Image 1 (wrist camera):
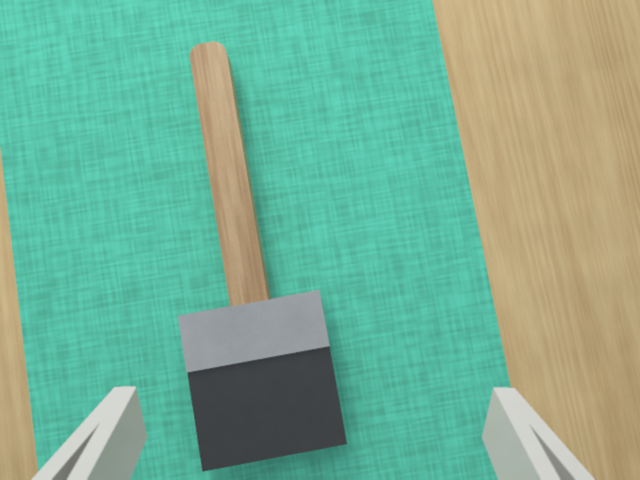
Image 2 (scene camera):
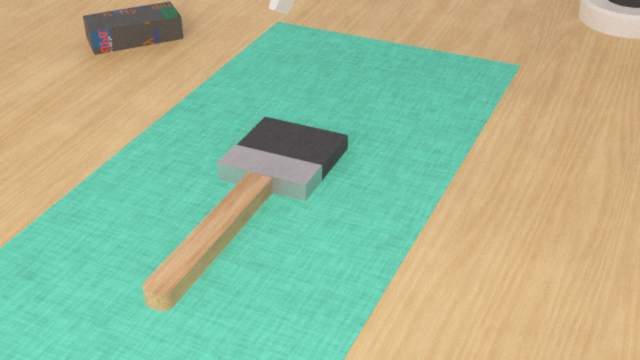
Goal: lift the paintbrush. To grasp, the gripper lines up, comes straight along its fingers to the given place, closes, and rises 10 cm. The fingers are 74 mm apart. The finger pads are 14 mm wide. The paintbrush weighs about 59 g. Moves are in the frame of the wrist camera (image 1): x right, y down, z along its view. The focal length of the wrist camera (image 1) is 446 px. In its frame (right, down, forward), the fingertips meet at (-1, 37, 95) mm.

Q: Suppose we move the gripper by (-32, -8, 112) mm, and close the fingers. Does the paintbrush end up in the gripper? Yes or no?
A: Yes

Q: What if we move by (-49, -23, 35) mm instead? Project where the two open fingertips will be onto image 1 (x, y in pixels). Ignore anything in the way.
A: (23, 289) and (276, 290)

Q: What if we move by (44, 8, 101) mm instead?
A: (334, 342) and (501, 343)

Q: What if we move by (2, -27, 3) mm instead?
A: (157, 283) and (494, 285)
